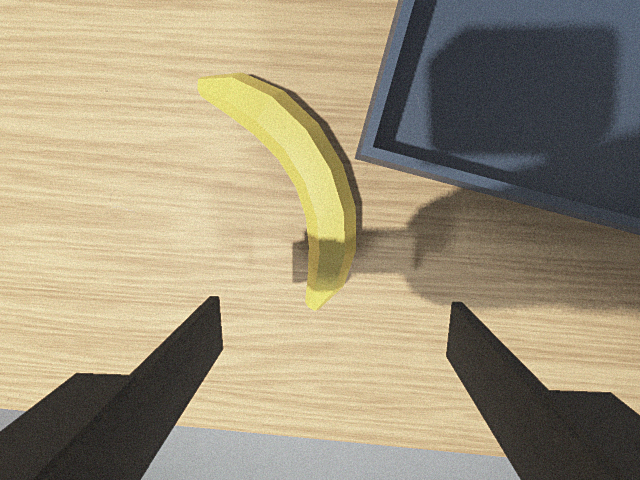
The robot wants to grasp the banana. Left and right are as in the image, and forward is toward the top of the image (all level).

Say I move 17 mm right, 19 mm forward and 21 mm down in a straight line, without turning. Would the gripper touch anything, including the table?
No.
